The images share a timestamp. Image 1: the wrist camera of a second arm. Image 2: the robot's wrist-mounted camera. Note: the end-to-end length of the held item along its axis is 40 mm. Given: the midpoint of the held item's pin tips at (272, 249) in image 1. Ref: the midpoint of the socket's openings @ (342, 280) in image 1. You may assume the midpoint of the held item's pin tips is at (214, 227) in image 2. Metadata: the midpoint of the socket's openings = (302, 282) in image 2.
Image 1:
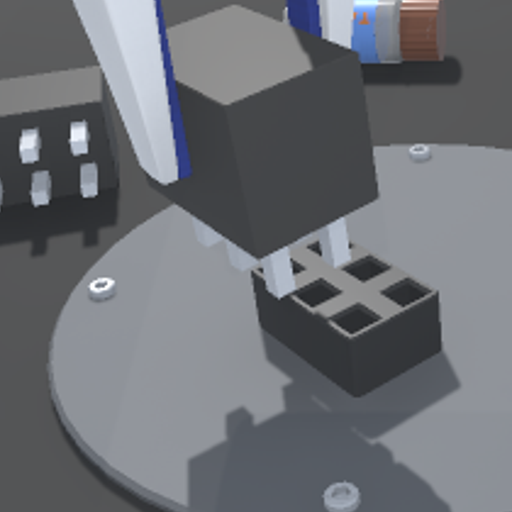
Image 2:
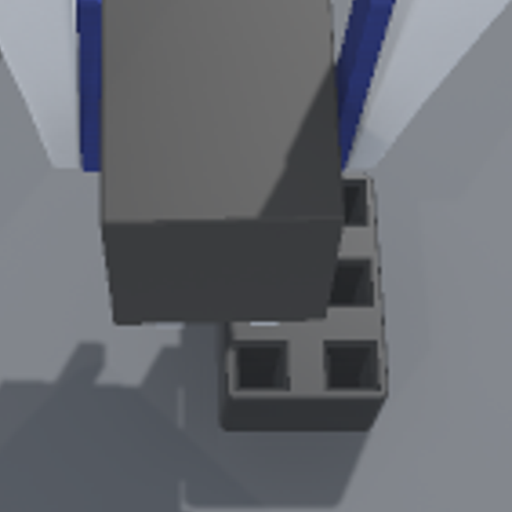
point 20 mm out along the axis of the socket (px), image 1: (331, 188)
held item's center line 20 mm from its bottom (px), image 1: (252, 154)
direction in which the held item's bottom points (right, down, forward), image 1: [0.10, 0.86, 0.51]
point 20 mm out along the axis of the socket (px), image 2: (320, 216)
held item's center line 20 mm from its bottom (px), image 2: (215, 152)
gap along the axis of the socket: 11.2 mm
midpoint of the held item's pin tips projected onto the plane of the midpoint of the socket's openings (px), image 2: (209, 263)
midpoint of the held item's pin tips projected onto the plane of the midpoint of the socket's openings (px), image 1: (279, 300)

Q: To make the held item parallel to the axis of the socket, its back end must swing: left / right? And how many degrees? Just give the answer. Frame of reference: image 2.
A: right, 3°

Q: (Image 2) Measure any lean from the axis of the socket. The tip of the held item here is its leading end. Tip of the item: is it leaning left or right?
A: Right.

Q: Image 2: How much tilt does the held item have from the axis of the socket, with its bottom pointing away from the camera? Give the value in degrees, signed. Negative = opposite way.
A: 1

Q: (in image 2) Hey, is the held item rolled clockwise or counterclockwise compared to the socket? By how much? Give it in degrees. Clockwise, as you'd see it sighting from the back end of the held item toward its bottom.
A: 0°

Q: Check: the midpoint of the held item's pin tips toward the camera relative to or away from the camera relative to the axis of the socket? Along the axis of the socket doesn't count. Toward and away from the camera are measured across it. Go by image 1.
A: toward

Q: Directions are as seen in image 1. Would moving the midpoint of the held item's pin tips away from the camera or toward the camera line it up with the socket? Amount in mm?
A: away, 4.1 mm
